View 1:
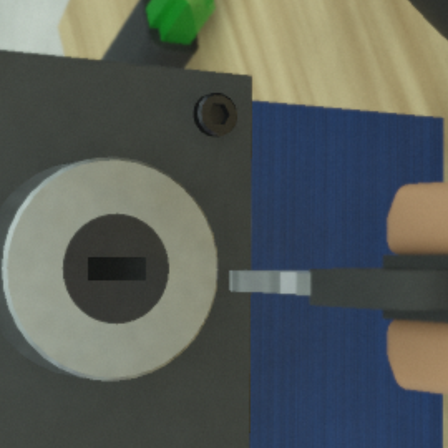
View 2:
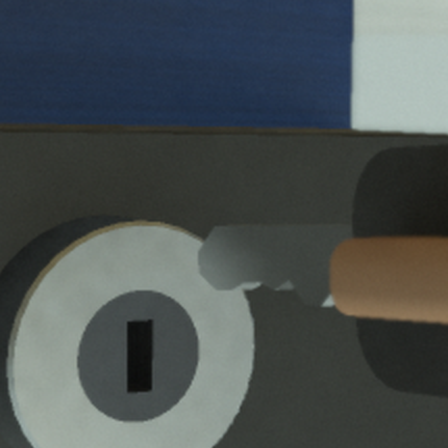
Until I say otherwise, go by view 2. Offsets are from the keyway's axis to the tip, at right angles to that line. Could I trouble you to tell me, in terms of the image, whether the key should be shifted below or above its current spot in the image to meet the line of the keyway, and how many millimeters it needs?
Below, 9.7 mm
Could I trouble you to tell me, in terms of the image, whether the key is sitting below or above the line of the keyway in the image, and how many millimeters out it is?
Above, 9.7 mm
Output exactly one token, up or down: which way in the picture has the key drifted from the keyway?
up
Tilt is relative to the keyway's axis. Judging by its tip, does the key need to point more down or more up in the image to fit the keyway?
up
